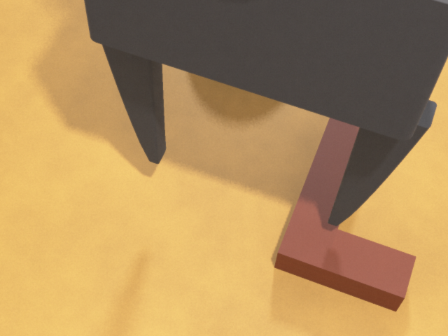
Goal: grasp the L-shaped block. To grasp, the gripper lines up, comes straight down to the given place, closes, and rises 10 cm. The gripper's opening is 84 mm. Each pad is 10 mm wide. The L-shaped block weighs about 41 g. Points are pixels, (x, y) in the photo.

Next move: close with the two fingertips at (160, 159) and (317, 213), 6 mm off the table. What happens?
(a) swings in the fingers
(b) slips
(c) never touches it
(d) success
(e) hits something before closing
e
